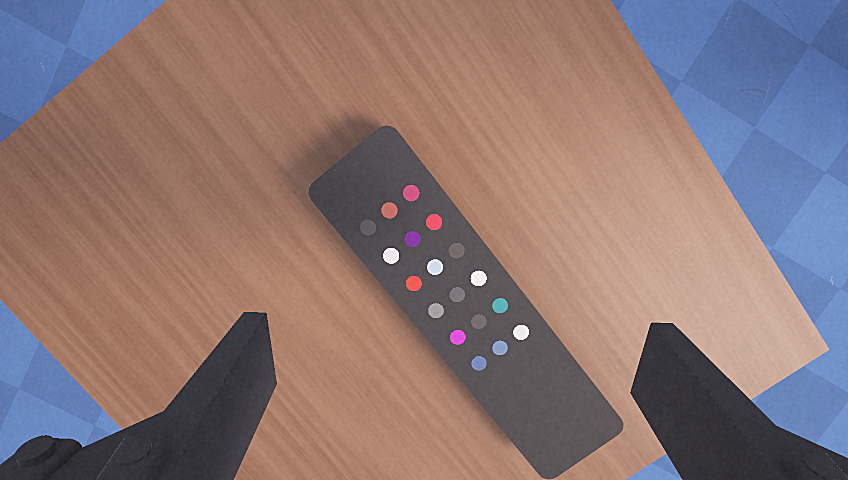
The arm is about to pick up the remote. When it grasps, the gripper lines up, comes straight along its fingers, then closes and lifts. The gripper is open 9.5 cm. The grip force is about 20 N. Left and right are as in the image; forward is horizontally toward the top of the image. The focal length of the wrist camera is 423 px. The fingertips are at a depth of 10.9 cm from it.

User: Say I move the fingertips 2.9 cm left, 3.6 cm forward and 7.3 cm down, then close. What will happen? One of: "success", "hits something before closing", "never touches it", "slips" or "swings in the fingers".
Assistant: never touches it

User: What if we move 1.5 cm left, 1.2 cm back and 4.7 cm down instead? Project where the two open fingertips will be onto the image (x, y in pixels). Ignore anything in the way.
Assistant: (278, 327) and (533, 333)

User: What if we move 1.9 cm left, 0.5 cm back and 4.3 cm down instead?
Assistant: (262, 312) and (525, 319)

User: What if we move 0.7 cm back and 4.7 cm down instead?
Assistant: (318, 314) and (573, 320)

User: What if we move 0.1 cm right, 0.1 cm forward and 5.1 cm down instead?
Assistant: (322, 291) and (574, 297)

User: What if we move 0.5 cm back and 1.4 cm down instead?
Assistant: (290, 346) and (613, 354)

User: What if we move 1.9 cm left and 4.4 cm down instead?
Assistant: (263, 299) and (527, 306)

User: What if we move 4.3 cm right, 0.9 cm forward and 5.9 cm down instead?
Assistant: (432, 265) and (673, 271)
